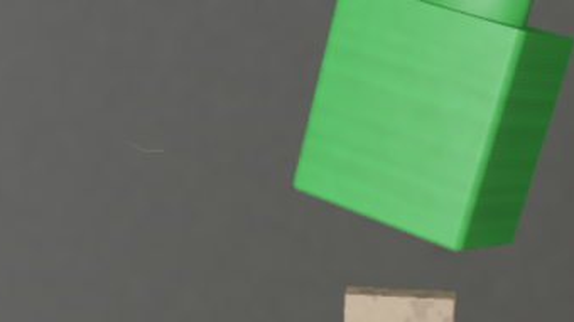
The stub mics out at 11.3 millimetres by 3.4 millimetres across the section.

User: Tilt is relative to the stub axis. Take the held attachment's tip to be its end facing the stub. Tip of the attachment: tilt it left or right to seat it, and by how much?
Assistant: Right by 12°
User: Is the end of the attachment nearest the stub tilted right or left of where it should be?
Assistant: left
